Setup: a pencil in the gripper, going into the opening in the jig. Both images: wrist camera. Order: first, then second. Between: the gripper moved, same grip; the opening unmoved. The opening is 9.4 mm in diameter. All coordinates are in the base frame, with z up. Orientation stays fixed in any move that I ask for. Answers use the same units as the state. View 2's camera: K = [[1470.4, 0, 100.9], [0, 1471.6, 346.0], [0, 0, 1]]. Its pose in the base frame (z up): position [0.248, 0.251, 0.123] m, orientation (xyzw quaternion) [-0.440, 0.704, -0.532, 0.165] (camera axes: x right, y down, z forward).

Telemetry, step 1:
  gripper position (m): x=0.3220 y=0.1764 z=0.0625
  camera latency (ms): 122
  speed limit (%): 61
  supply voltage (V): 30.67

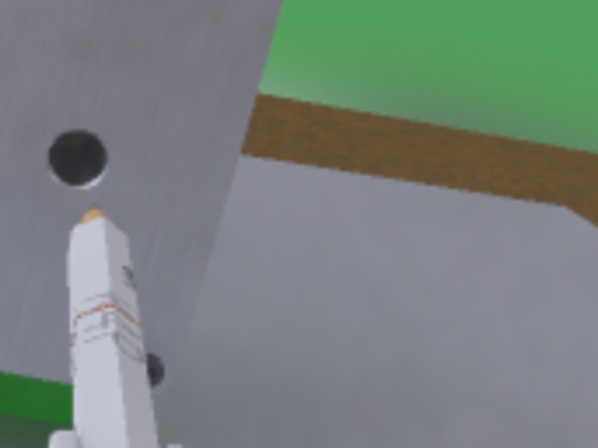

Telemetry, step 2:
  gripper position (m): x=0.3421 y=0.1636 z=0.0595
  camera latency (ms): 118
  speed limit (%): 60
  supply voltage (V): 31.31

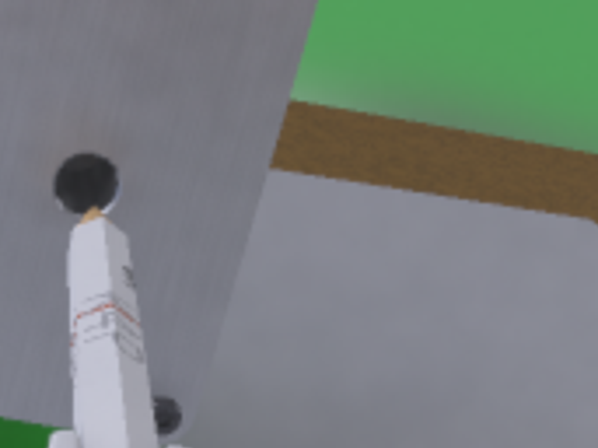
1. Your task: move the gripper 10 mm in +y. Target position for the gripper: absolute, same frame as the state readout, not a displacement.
x=0.3421 y=0.1736 z=0.0595

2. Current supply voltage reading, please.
31.31 V
